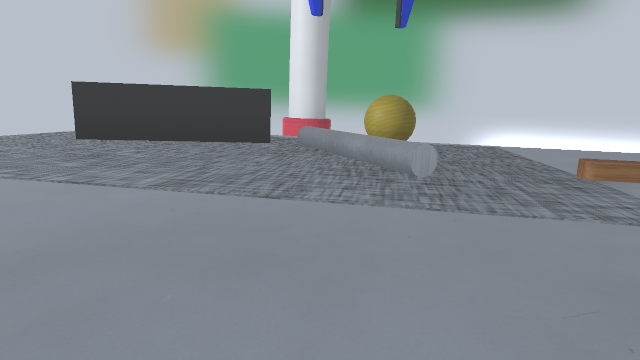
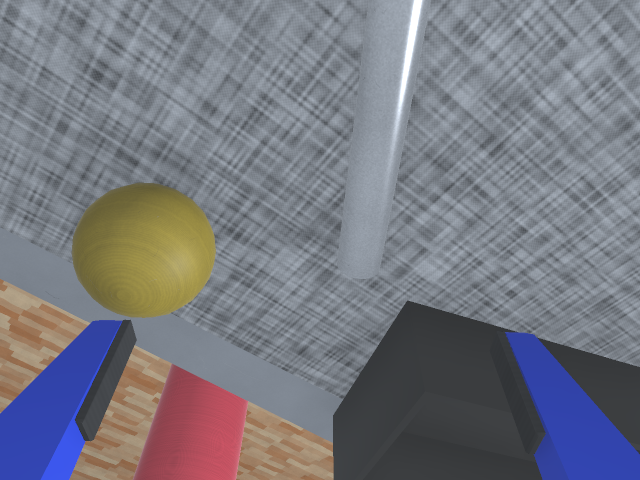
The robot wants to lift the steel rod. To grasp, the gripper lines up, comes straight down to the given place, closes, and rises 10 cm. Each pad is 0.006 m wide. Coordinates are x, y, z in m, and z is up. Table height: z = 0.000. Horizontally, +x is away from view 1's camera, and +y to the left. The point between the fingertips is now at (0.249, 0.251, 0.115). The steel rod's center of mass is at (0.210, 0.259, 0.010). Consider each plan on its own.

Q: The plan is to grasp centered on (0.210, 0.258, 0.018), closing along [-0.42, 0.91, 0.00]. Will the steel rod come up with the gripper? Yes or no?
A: No

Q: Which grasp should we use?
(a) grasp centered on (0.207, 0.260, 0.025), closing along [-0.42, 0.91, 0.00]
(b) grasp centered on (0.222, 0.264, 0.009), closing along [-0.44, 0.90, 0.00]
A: (b)

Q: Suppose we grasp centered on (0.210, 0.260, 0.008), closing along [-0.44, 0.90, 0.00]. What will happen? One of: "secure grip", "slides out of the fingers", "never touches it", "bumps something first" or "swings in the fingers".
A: secure grip

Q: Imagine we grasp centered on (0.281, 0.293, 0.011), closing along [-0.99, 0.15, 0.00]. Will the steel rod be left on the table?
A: Yes

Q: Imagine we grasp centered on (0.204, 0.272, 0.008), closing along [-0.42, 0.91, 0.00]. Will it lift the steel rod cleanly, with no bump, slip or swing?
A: Yes

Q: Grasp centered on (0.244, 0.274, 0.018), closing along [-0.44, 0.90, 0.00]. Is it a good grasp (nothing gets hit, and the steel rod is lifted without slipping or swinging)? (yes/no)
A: no
